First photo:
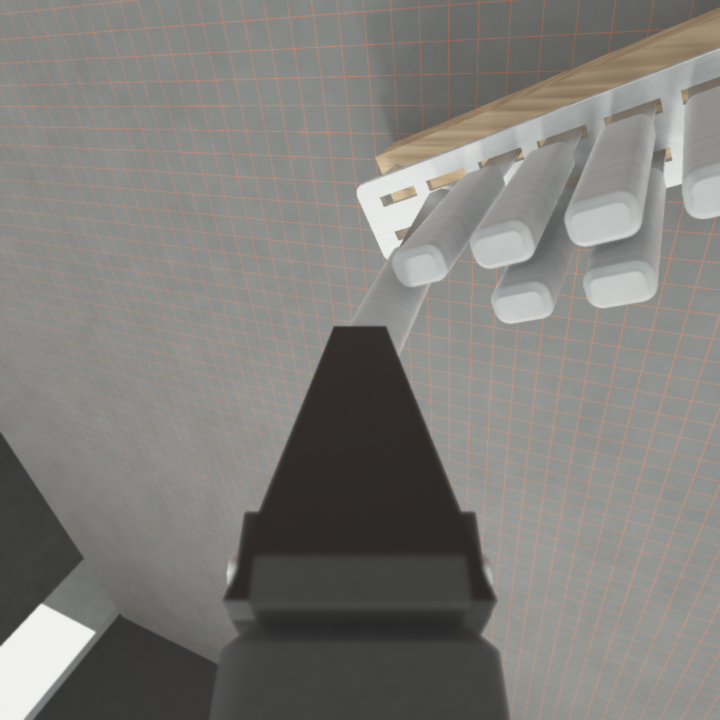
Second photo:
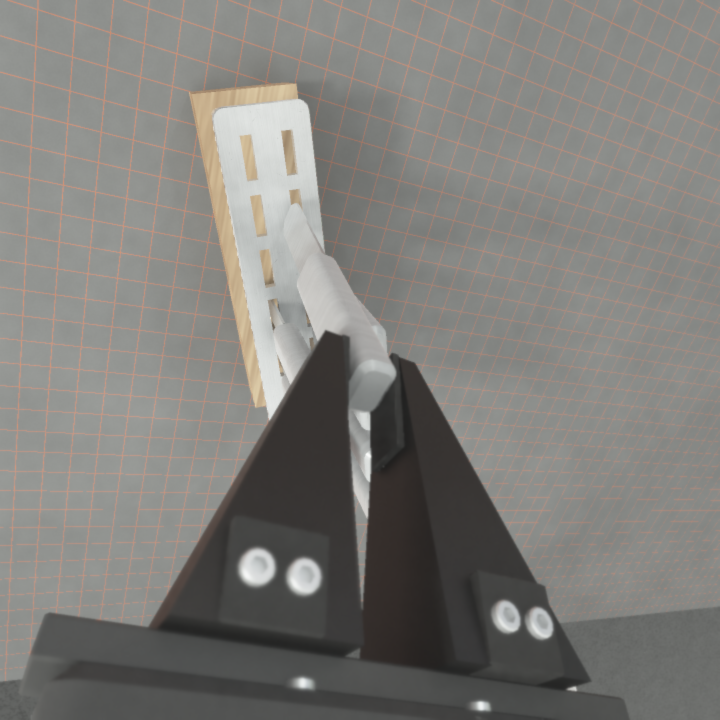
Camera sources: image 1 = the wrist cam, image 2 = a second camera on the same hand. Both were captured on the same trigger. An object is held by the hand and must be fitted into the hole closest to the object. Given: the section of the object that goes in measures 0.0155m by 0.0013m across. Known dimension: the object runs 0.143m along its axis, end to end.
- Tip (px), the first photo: (449, 190)
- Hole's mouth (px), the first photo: (446, 179)
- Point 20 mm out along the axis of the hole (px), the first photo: (431, 195)
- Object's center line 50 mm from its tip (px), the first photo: (425, 239)
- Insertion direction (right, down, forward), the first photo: [0.42, -0.57, 0.71]
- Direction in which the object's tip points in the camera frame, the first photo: [0.31, -0.61, 0.73]
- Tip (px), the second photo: (288, 213)
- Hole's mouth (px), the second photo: (297, 210)
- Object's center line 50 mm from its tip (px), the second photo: (307, 254)
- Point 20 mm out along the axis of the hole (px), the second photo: (307, 220)
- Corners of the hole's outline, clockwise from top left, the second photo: (289, 190), (299, 188), (305, 229), (294, 231)
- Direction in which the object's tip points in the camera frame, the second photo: [-0.26, -0.54, 0.80]
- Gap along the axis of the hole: 1.3 mm
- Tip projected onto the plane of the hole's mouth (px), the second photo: (287, 212)
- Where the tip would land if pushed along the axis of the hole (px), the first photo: (450, 189)
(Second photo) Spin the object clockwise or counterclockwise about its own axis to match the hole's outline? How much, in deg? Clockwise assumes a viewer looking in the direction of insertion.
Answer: Counterclockwise, 29.8°
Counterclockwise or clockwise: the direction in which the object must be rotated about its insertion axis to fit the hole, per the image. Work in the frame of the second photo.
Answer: counterclockwise
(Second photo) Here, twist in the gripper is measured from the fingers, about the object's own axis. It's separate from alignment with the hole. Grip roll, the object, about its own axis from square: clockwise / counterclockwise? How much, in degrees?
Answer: Counterclockwise, 0.2°
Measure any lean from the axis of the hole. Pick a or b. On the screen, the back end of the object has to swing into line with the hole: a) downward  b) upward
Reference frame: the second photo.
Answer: b
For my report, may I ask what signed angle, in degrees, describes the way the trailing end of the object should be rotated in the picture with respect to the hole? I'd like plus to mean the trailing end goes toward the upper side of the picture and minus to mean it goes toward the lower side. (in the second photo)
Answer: +6.0°
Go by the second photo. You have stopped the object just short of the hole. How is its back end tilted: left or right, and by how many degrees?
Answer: Left, 3.4°
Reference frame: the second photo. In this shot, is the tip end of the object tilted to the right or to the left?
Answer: It's tilted to the right.
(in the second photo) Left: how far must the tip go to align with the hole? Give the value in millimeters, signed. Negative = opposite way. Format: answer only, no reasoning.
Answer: -4.7
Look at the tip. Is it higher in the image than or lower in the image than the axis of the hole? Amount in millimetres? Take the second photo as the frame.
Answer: Lower, 0.7 mm
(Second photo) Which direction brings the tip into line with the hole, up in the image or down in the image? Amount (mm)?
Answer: Up, 0.7 mm
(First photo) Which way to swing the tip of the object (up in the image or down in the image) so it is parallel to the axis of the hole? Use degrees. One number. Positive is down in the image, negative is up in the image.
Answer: 0.8
